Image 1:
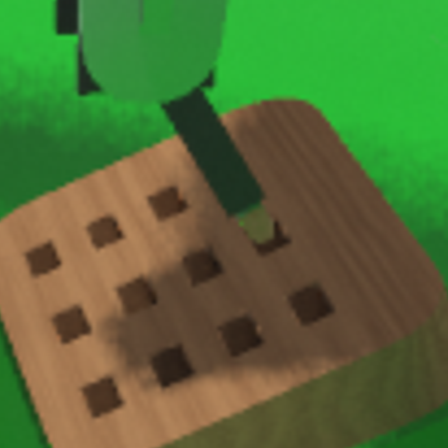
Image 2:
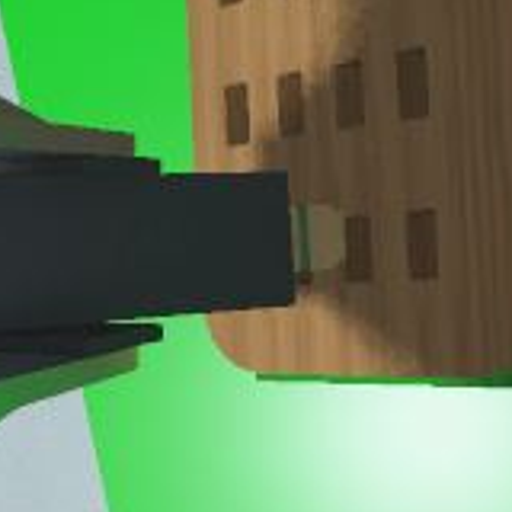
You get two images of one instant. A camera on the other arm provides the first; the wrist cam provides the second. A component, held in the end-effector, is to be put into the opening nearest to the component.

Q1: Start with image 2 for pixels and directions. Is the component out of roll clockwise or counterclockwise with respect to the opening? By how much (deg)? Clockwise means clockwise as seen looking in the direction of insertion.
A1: 0 deg

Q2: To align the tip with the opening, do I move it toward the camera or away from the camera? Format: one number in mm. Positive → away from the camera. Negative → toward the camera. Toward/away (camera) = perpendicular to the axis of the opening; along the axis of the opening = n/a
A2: -1.7

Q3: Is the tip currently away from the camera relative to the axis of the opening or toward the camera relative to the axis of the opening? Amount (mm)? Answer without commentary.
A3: Away, 1.7 mm

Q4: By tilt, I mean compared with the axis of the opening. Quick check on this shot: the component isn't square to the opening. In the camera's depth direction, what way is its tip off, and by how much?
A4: Toward the camera, 7°

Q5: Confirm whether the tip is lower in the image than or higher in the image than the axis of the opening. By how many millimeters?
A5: Higher, 1.0 mm

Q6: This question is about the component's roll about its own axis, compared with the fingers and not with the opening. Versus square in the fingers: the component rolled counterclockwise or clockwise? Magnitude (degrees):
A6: Counterclockwise, 4 deg

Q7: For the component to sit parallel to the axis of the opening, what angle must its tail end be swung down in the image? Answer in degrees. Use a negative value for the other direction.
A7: -1

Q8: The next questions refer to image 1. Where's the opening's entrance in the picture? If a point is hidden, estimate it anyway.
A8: (308, 303)

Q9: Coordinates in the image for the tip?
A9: (262, 231)

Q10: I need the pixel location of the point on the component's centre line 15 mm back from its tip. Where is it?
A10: (202, 132)

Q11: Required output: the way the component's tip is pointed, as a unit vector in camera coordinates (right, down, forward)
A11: [0.52, 0.75, 0.40]

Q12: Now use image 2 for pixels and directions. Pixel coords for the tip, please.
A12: (337, 236)

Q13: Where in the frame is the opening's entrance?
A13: (419, 245)

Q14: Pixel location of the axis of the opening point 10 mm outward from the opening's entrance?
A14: (354, 246)

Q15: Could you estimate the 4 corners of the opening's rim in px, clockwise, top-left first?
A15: (402, 212), (432, 209), (436, 278), (406, 280)

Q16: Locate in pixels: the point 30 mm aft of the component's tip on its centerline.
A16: (78, 249)

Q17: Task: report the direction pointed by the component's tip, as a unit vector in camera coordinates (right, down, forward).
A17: [0.85, -0.03, 0.53]

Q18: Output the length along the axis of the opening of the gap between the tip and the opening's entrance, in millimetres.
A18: 10.4 mm

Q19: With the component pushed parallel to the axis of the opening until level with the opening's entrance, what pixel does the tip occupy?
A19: (406, 235)

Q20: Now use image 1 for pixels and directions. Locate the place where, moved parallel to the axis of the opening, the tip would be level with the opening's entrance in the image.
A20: (292, 304)

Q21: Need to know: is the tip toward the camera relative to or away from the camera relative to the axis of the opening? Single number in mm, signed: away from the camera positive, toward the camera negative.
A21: 0.9

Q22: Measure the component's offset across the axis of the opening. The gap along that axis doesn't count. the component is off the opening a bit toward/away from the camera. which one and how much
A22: away, 0.9 mm

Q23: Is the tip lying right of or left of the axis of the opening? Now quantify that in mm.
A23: Left, 1.7 mm

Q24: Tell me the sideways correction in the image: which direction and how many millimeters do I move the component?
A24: Right, 1.7 mm
